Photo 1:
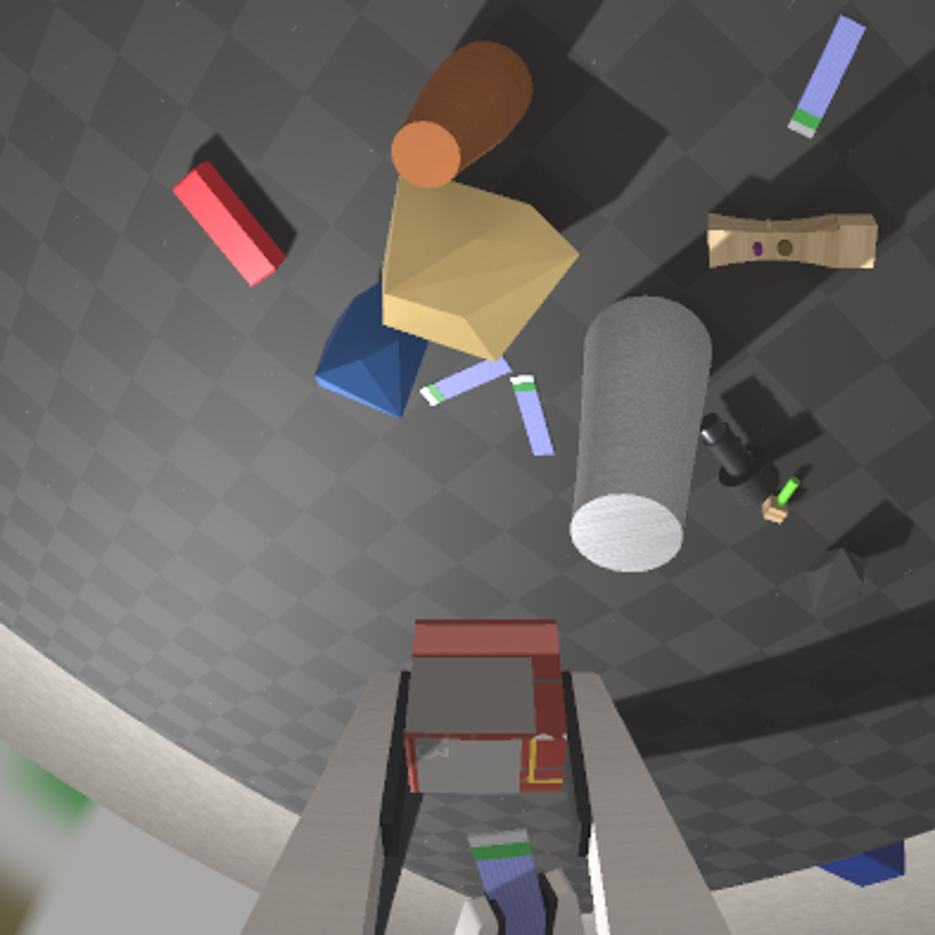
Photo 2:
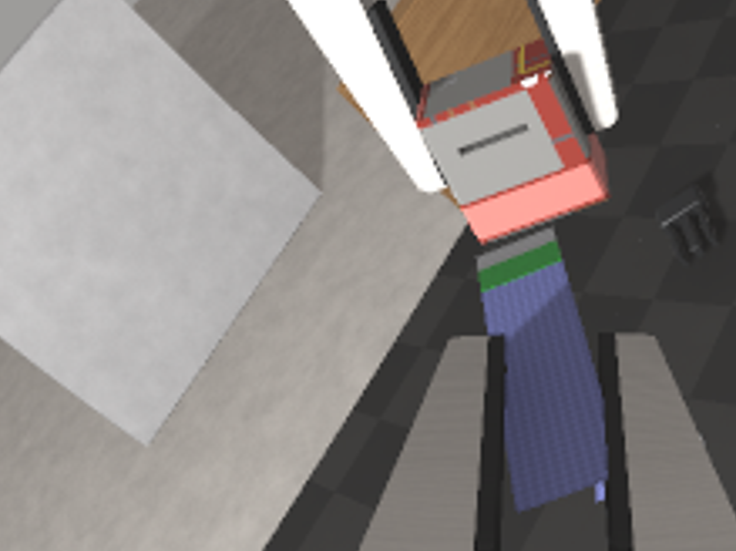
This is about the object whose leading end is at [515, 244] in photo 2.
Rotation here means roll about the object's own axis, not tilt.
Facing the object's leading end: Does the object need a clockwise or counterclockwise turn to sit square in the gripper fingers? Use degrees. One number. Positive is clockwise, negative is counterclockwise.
-21
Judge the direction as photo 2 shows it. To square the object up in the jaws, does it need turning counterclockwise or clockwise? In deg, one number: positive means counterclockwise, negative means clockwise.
-21
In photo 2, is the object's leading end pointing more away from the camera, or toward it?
Away
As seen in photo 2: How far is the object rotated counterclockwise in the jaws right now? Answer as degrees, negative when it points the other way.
21
